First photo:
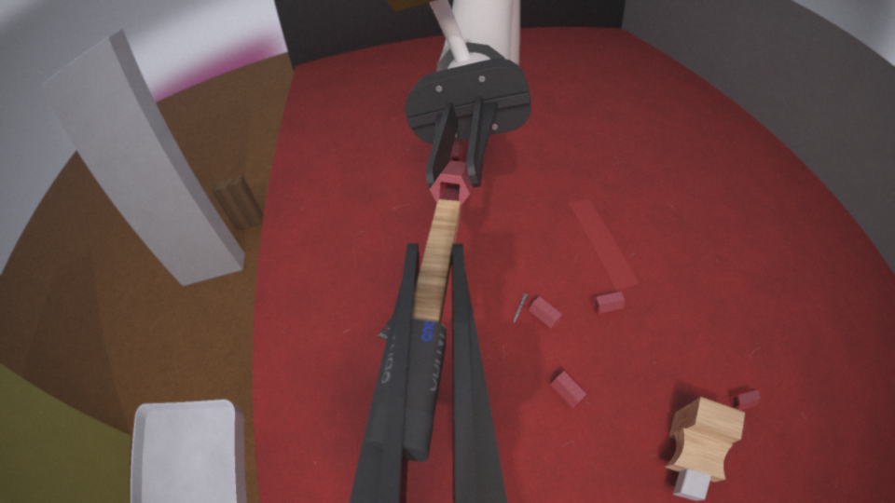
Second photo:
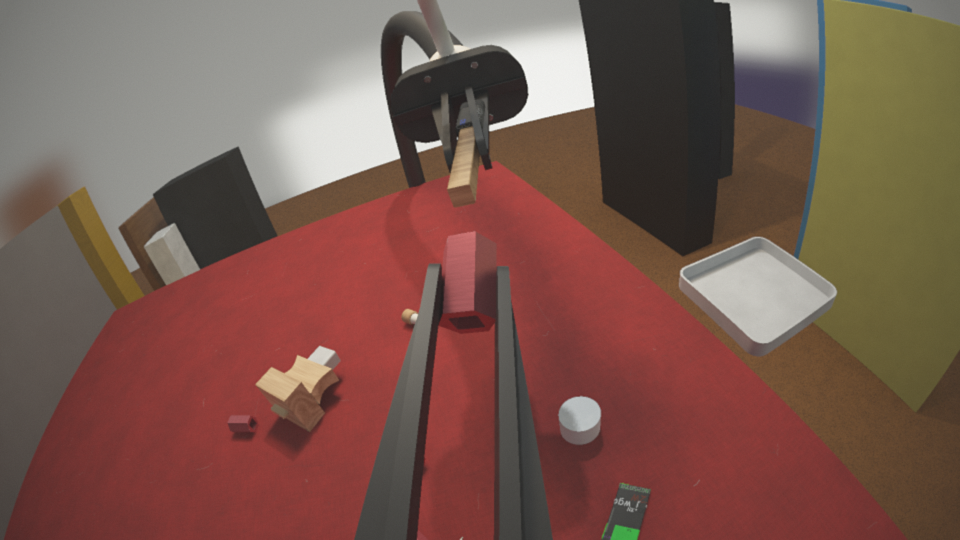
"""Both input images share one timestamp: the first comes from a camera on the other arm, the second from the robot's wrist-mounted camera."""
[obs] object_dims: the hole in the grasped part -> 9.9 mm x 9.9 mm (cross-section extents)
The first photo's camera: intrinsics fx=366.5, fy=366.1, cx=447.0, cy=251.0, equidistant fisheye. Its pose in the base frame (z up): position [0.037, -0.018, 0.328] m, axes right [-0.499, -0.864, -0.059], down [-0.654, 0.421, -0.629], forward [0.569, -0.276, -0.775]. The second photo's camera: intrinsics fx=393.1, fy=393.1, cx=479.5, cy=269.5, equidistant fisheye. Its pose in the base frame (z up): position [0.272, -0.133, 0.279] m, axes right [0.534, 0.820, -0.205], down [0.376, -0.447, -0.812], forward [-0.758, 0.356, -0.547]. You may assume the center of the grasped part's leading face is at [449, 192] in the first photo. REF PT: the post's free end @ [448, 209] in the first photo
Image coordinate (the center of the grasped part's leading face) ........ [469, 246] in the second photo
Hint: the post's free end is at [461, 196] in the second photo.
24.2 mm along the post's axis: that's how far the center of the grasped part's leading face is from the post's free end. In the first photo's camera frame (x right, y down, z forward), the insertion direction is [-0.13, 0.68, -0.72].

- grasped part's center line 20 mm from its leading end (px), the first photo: [455, 181]
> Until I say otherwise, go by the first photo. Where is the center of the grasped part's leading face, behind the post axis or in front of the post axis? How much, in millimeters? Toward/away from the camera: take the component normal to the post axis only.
7.9 mm behind
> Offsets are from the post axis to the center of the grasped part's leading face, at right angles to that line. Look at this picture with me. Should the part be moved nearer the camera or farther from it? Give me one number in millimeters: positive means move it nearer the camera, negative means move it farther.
+7.9 mm
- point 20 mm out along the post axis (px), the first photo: [454, 184]
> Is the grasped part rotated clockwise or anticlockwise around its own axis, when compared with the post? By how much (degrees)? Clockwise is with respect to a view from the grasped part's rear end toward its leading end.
0.4 degrees anticlockwise
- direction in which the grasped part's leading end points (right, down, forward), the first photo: [-0.17, 0.45, -0.88]
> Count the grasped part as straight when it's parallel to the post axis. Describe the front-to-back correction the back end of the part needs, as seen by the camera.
Leaning toward the camera
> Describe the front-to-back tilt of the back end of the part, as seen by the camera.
Leaning away from the camera
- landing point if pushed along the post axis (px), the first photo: [442, 222]
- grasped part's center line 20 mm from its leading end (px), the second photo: [467, 295]
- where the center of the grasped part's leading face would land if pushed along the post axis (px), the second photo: [473, 209]
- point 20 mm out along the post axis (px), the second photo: [457, 225]
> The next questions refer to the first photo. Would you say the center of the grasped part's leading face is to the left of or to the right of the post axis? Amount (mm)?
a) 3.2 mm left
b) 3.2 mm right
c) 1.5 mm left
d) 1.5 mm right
c
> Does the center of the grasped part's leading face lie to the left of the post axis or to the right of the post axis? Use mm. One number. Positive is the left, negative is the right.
1.5
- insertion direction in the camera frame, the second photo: [0.04, -0.68, 0.73]
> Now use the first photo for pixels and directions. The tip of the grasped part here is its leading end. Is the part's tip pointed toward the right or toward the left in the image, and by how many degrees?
Toward the left, 5.4°
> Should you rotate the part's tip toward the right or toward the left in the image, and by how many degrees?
Toward the right, 5.4°
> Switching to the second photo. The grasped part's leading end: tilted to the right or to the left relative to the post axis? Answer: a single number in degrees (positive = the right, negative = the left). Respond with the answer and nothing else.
-3.3
